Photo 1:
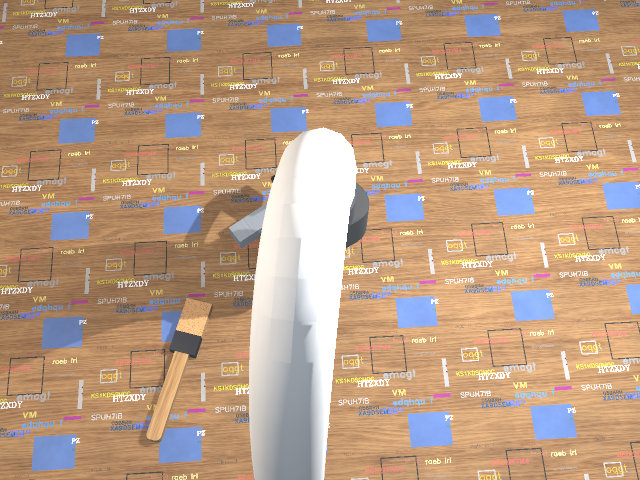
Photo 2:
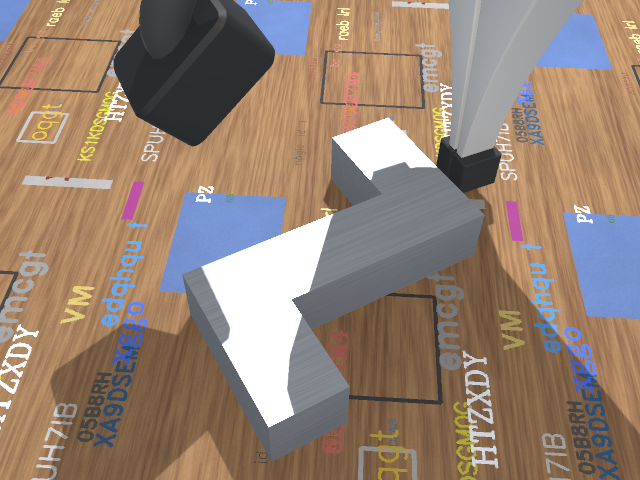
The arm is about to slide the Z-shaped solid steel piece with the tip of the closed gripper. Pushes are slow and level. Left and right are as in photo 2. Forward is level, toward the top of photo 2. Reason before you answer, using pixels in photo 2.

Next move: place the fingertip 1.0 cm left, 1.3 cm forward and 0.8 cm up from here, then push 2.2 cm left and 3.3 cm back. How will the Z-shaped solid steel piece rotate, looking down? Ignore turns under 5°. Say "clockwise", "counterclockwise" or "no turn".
Center of mass: (338, 264)
Path: (439, 137) to (390, 194)
Looking along the push, its line passes 0.1 cm left of the center of mass.
That leaves almost no lever to turn it.
Answer: no turn
